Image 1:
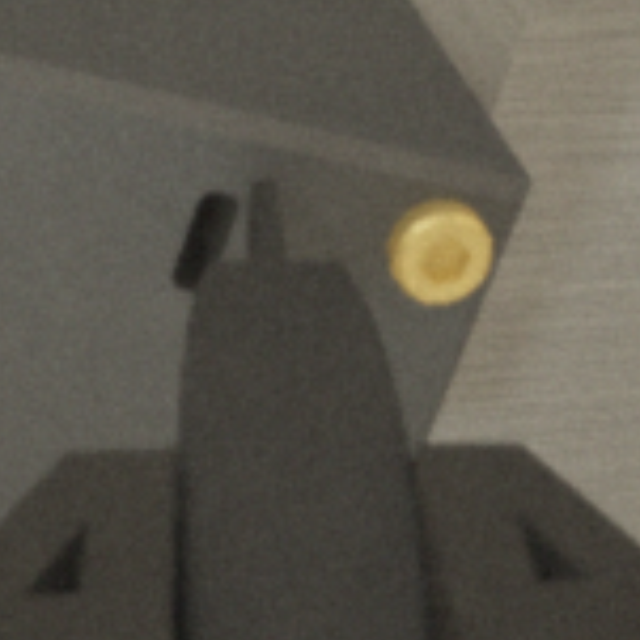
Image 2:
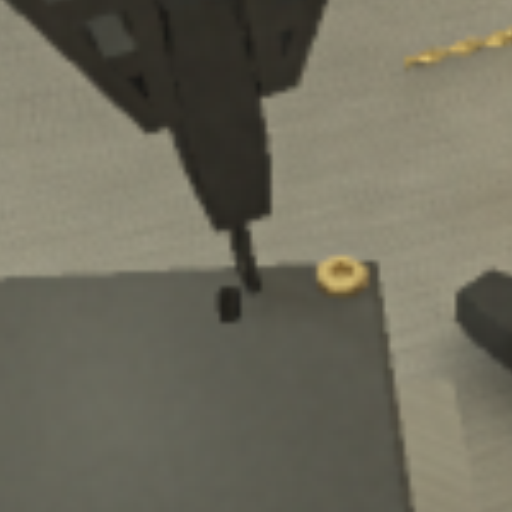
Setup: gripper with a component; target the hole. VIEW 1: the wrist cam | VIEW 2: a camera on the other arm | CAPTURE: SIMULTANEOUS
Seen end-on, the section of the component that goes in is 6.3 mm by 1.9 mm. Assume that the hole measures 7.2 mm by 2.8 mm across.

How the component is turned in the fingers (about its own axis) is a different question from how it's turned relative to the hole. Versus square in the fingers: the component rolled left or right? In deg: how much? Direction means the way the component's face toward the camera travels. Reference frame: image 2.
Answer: 0°
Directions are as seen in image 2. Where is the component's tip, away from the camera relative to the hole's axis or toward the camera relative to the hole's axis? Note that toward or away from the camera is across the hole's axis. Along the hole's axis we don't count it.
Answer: Away
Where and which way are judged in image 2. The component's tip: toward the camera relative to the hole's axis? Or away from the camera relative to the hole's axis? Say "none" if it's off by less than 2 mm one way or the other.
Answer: Away
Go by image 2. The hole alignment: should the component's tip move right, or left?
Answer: Left
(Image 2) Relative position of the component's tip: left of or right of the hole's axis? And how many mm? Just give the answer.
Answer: Right, 2.8 mm
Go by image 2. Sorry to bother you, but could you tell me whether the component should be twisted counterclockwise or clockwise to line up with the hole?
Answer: Clockwise
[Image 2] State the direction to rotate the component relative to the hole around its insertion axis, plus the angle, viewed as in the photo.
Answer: clockwise, 17°
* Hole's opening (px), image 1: (205, 242)
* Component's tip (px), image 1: (263, 223)
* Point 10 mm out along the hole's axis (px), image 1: (225, 335)
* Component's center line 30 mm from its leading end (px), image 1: (289, 563)
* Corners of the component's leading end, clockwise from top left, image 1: (249, 177), (279, 177), (276, 268), (247, 268)
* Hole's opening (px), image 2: (229, 304)
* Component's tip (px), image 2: (248, 279)
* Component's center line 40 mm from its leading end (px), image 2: (193, 25)
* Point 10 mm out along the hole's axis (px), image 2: (225, 246)
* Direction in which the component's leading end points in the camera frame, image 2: [0.09, 0.78, 0.62]
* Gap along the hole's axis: 1.5 mm
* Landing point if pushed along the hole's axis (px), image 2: (249, 288)
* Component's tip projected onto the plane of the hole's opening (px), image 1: (259, 211)
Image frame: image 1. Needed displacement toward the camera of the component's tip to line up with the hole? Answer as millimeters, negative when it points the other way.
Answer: -1.1
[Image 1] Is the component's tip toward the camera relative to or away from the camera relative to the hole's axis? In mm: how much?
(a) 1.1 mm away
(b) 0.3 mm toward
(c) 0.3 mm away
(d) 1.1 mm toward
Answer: d
